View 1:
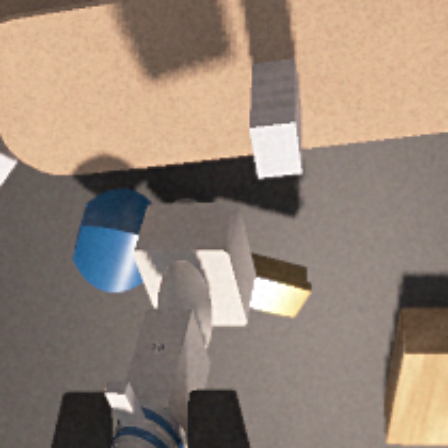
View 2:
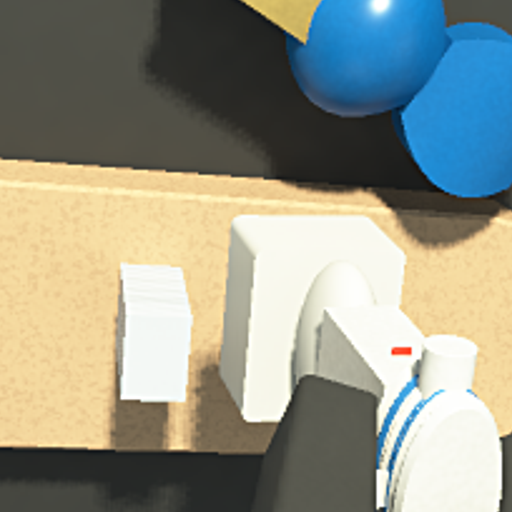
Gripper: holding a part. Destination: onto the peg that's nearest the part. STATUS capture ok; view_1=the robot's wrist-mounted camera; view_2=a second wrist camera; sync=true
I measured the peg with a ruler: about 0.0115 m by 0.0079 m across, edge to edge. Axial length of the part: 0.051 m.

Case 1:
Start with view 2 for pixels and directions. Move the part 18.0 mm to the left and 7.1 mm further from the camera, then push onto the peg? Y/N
No. Swing the part's rear end 7.5° to the left, pivoting on its leading end. Then make that move, and guide it straight on.
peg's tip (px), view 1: (276, 151)
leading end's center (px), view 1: (203, 242)
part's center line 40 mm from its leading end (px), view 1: (157, 425)
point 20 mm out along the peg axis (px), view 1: (274, 233)
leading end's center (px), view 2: (295, 298)
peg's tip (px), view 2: (156, 359)
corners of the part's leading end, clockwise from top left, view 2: (230, 214), (373, 215), (355, 375), (218, 380)
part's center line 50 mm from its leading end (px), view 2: (448, 501)
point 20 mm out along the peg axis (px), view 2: (166, 431)
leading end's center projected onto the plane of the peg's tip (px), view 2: (285, 273)
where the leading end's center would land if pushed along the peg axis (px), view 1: (206, 210)
